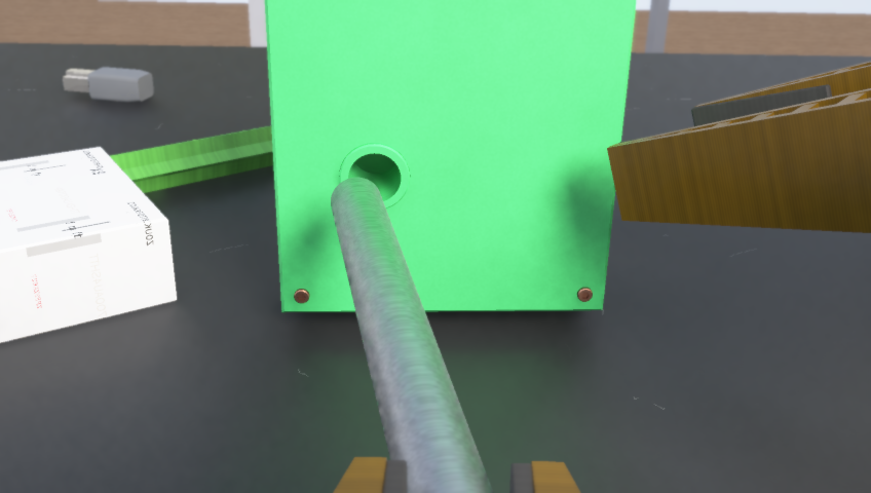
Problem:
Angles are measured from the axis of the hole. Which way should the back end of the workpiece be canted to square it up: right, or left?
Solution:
It should be canted left.
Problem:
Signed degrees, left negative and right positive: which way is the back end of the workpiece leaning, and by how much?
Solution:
+8.0°
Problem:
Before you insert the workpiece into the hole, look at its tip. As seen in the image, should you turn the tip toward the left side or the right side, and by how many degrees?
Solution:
The right side, 8.0 degrees
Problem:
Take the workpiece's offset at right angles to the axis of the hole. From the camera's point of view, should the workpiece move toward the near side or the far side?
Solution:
Toward the far side.
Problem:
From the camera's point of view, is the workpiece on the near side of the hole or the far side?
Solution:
The near side.
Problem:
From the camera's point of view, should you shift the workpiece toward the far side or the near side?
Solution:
The far side
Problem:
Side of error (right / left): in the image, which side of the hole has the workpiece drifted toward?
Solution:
Left
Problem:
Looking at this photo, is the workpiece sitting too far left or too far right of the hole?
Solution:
It's sitting too far left.
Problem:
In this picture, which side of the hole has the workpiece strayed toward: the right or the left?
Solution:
It has strayed toward the left.
